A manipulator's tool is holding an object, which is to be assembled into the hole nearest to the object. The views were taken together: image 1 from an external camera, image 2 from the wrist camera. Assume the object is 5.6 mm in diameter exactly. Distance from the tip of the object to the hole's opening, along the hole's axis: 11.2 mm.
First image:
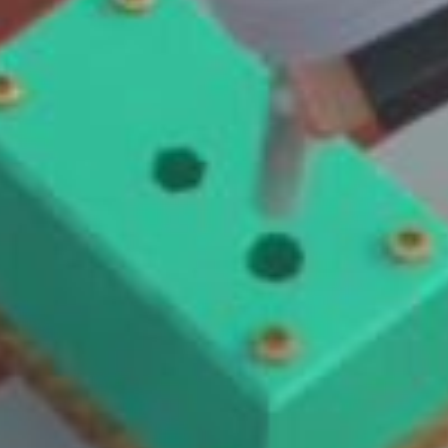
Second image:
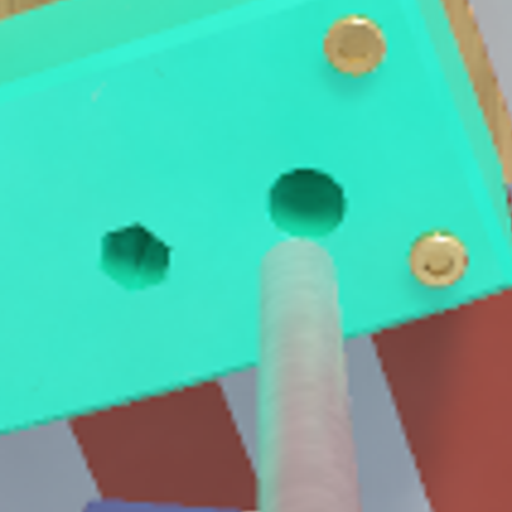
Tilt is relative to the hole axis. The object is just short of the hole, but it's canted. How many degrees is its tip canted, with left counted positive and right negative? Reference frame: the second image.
+4.7°
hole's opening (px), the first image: (273, 256)
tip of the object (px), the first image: (275, 197)
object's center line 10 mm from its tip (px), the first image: (284, 146)
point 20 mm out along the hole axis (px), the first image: (286, 145)
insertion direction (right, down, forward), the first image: [0.05, 0.46, 0.89]
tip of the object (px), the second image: (297, 273)
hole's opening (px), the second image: (306, 205)
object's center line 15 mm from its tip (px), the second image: (302, 377)
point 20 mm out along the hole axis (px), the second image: (289, 322)
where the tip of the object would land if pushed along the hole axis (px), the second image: (305, 212)
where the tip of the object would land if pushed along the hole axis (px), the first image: (268, 258)
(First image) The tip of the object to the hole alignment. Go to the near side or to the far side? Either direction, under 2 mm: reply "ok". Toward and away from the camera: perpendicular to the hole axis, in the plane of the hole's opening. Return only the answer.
ok
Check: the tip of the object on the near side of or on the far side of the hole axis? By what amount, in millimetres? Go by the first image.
0.3 mm to the near side
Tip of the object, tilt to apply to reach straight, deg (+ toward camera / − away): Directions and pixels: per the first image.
4.3°
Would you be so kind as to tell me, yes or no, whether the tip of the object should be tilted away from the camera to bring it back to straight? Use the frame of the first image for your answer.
No
